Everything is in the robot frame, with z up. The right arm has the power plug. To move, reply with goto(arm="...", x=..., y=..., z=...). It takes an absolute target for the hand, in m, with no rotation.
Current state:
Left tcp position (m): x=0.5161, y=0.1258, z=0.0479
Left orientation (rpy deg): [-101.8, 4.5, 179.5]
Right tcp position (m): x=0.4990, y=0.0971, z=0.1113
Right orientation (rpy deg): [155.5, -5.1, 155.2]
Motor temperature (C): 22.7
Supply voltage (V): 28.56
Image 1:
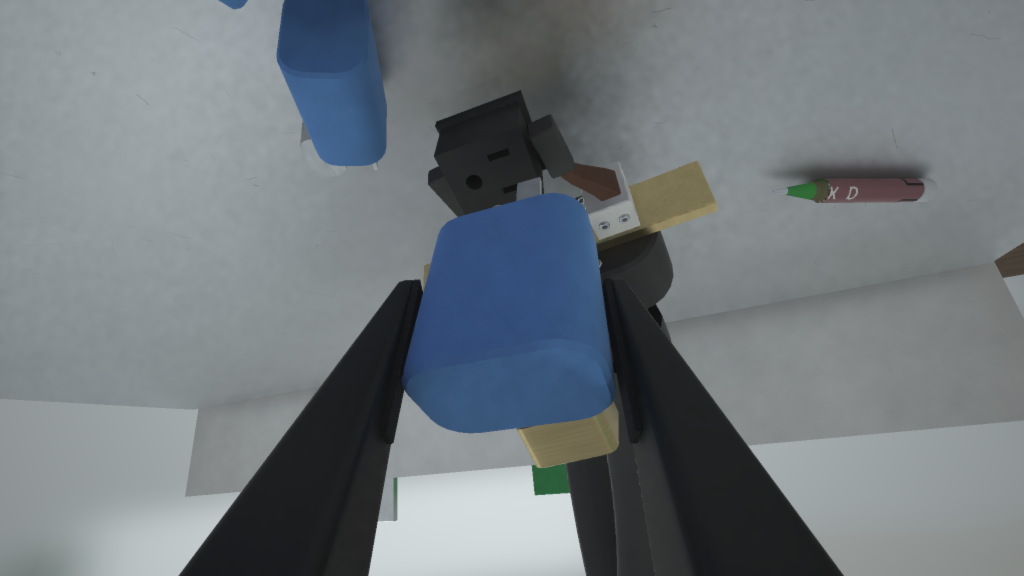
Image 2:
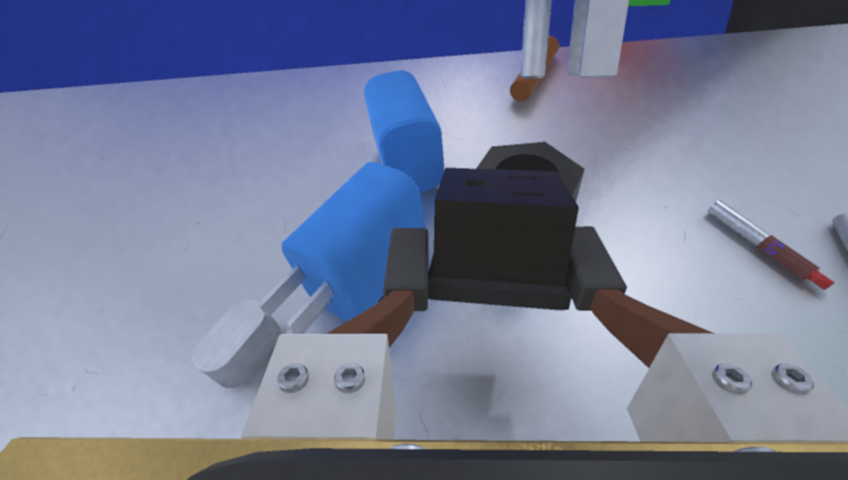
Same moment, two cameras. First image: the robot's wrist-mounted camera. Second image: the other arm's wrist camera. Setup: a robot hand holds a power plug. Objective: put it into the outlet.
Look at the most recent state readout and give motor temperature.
22.7 C
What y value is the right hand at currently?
0.0971
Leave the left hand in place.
goto(arm="left", x=0.5161, y=0.1258, z=0.0479)
